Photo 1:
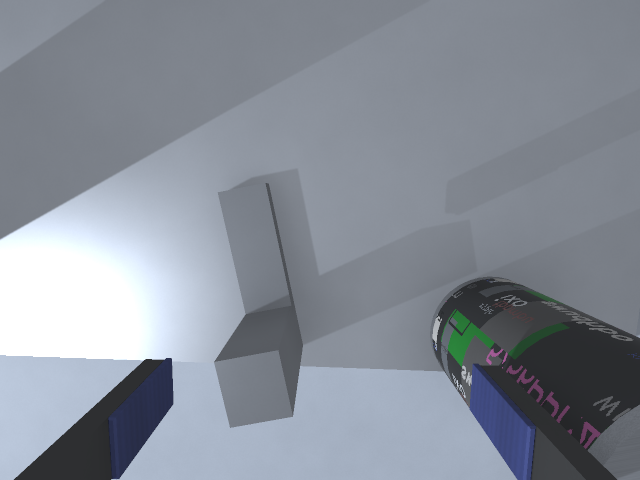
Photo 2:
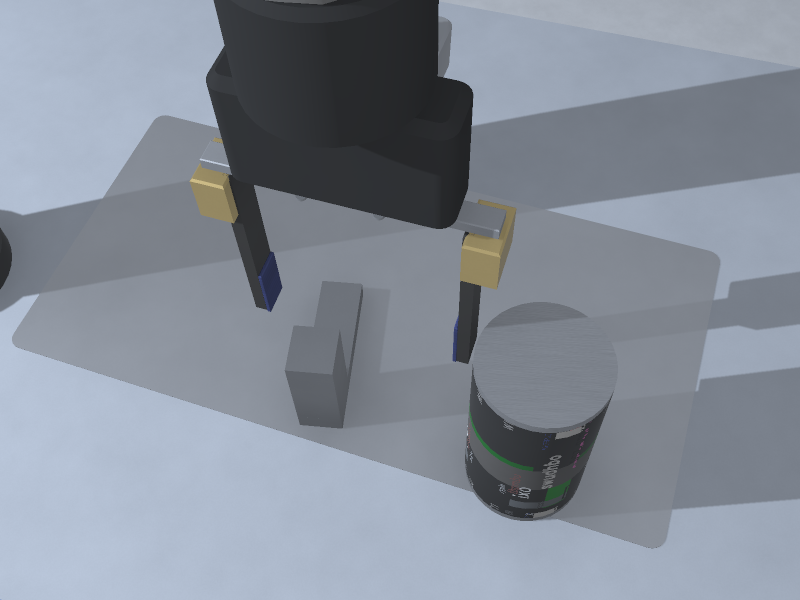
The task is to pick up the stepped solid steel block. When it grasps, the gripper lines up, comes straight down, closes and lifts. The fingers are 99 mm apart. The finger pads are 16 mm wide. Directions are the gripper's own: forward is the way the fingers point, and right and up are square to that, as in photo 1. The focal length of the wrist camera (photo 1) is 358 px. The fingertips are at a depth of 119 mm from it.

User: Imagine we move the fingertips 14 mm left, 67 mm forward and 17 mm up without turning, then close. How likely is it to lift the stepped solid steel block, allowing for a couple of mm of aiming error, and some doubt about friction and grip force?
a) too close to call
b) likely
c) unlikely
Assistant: c

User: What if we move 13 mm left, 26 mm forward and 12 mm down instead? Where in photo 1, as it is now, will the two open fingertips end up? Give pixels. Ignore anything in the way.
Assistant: (168, 374) and (410, 379)

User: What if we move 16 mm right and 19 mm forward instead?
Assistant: (234, 357) and (491, 361)

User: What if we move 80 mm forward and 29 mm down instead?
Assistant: (234, 357) and (409, 360)

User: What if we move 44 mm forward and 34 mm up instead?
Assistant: (212, 256) and (434, 260)

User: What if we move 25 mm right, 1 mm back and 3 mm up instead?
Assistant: (246, 375) and (548, 381)

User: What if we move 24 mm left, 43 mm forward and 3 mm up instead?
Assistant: (161, 325) and (379, 329)

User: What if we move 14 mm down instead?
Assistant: (174, 420) and (467, 426)
